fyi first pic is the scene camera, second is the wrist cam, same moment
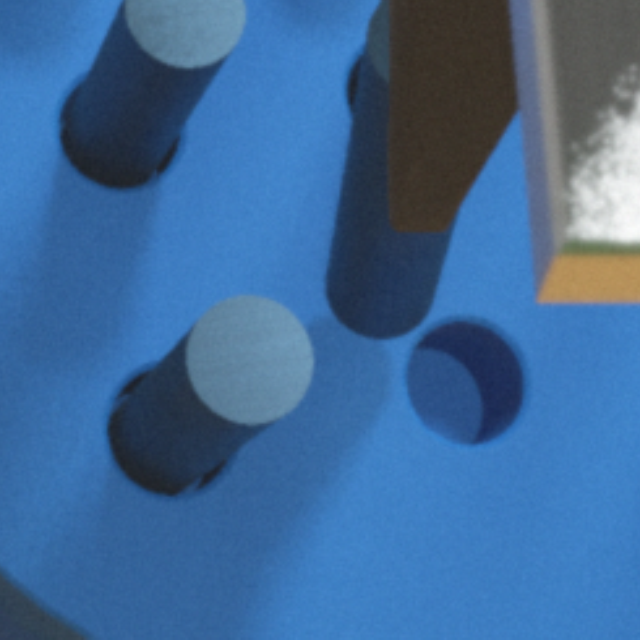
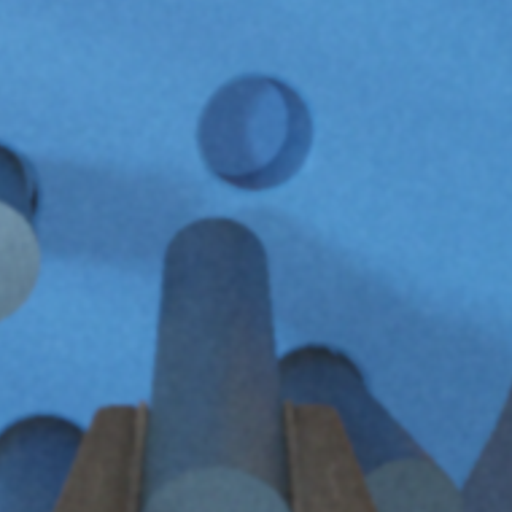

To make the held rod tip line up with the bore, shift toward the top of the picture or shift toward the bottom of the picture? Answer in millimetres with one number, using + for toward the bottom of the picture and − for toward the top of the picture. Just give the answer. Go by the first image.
+8.1

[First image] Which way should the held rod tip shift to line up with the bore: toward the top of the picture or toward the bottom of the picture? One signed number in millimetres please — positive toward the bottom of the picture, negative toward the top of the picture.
+8.1
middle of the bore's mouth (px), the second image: (258, 134)
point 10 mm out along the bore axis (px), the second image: (273, 142)
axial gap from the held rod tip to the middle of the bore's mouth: 13.2 mm
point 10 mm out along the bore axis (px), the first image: (492, 366)
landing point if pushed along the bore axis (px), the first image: (351, 311)

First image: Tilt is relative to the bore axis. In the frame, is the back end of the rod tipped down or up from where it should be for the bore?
up
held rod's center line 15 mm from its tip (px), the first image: (391, 236)
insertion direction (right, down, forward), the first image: [-0.24, 0.35, 0.90]
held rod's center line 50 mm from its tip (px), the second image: (215, 470)
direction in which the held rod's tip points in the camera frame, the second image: [0.00, -0.28, 0.96]

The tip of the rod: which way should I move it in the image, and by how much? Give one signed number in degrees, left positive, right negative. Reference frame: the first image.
10.4°

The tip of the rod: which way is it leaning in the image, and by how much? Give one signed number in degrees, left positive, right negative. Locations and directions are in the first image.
-10.4°
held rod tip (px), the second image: (215, 266)
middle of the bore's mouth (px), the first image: (467, 381)
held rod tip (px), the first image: (379, 287)
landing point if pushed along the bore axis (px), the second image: (200, 247)
